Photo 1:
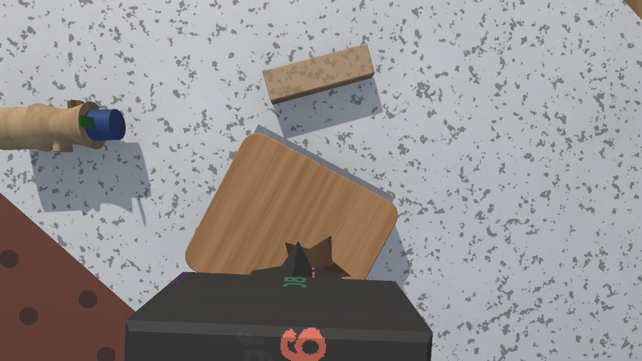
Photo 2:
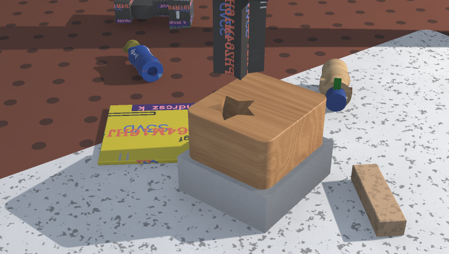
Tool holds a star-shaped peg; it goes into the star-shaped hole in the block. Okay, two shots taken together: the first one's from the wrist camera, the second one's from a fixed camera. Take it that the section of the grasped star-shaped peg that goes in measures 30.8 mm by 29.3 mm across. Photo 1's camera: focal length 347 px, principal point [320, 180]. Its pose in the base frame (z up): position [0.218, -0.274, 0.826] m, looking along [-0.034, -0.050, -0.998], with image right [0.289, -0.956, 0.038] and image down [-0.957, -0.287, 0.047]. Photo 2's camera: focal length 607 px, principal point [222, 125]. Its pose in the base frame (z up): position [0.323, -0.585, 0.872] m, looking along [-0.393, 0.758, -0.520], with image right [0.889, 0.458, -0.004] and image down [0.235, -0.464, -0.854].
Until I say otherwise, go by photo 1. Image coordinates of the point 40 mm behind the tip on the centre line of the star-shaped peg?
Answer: [288, 347]

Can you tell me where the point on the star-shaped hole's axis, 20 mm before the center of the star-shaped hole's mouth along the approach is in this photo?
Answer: [313, 287]

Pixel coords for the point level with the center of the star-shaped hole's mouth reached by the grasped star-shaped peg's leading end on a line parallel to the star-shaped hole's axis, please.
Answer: [297, 266]

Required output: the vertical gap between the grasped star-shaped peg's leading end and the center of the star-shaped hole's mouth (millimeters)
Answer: 24.2 mm

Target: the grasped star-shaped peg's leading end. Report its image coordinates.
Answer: [295, 287]

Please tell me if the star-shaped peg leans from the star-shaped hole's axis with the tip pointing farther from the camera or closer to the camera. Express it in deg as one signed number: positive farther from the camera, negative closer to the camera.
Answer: 0

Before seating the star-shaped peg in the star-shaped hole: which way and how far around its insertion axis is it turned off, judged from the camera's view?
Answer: counterclockwise 25°

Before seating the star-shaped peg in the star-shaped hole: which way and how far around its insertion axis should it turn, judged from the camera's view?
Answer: clockwise 25°

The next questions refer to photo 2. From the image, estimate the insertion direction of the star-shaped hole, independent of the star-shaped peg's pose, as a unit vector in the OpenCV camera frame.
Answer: [0.00, 0.85, 0.52]

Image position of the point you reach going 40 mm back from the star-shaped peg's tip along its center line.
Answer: [238, 5]

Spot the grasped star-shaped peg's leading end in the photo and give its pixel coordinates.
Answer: [237, 68]

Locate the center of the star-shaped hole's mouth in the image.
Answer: [233, 107]

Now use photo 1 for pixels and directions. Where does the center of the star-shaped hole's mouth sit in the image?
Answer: [312, 270]

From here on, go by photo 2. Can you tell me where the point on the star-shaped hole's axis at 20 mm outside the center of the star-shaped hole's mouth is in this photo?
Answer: [233, 79]

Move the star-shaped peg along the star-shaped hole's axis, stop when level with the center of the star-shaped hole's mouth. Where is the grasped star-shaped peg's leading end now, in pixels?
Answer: [237, 103]

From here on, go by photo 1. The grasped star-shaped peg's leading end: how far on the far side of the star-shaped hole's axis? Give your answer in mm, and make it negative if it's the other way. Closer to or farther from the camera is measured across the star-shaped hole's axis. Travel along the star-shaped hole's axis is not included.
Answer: -1.5

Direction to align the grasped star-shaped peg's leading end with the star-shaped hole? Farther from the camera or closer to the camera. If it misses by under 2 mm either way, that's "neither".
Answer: neither
